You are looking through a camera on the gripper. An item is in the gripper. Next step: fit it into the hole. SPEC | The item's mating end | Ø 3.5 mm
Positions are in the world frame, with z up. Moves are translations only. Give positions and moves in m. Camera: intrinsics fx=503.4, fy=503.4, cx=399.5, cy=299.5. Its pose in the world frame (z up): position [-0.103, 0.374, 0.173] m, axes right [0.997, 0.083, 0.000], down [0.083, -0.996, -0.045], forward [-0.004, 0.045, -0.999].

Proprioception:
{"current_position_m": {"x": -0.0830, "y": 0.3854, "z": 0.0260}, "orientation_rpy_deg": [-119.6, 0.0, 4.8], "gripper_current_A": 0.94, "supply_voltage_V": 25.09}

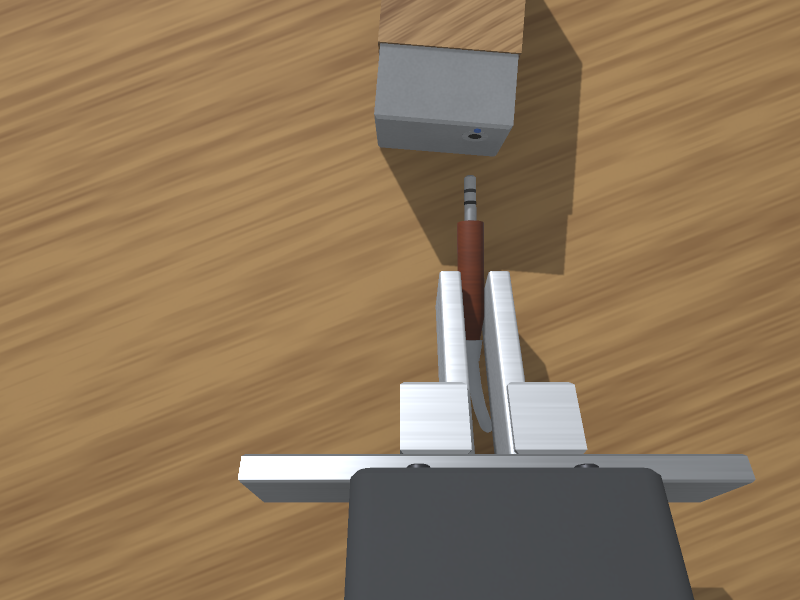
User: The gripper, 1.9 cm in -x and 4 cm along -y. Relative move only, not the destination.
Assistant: {"x": -0.0190, "y": -0.0400, "z": 0.0000}
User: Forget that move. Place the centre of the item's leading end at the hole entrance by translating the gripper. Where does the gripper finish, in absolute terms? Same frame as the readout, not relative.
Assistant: {"x": -0.0834, "y": 0.3945, "z": 0.0336}
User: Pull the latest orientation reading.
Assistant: [-119.6, 0.0, 4.8]
